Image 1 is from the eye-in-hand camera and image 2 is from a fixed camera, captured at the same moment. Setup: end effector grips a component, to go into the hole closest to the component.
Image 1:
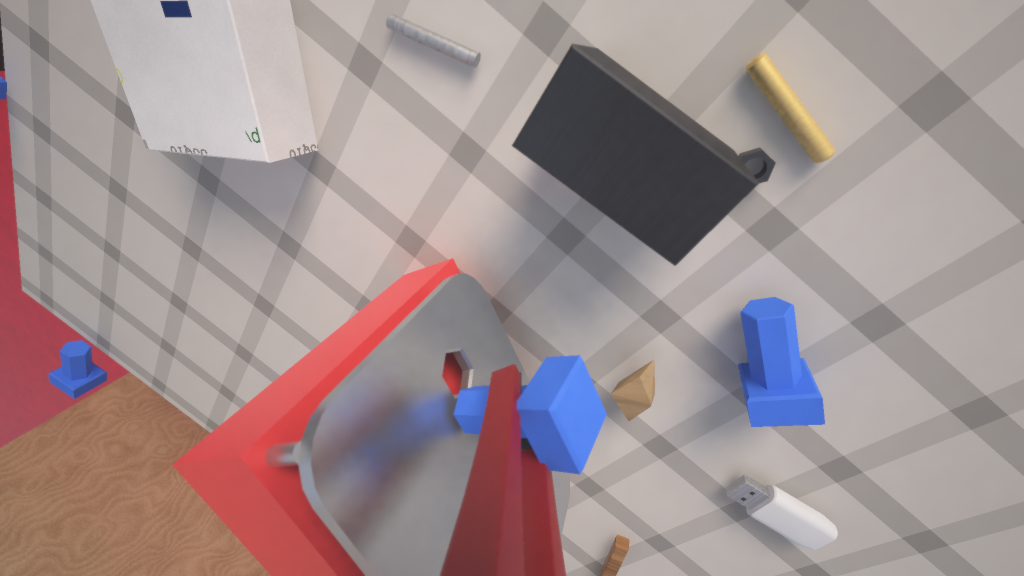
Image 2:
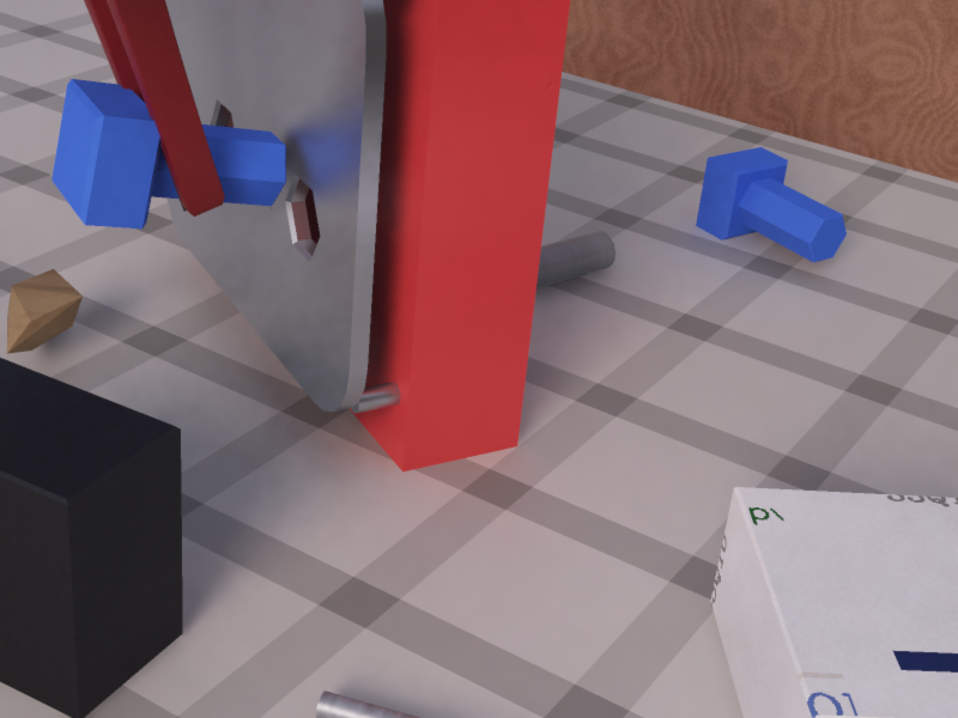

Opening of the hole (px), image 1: (458,372)
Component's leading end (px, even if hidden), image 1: (469,408)
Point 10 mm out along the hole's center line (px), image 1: (483,367)
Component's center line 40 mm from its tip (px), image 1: (577,412)
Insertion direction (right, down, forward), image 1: [-0.86, 0.24, 0.44]
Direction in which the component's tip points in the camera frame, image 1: [-0.79, 0.15, 0.60]
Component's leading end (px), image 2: (272,169)
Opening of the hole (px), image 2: (302,218)
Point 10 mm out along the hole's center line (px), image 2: (256,224)
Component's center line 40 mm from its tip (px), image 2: (82,151)
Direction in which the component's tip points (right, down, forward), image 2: [0.84, 0.02, 0.54]
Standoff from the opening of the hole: 2.6 mm
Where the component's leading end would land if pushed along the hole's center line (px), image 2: (284,167)
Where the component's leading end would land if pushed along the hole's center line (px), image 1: (463,409)
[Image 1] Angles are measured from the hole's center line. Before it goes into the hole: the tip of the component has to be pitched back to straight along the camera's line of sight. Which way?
Toward the lens
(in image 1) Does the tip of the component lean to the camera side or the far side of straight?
It leans to the far side, by 9.7°.
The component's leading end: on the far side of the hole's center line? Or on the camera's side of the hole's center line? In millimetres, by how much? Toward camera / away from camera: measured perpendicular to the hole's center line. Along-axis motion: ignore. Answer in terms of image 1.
Camera's side, 0.4 mm
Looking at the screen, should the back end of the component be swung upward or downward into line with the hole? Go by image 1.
upward
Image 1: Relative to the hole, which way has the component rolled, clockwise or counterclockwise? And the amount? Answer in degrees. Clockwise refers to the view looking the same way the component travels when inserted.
Counterclockwise, 0.7 deg
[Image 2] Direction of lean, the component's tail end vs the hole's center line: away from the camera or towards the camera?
Towards
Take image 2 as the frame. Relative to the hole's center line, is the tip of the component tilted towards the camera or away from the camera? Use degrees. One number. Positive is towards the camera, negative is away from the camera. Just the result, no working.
-4.8
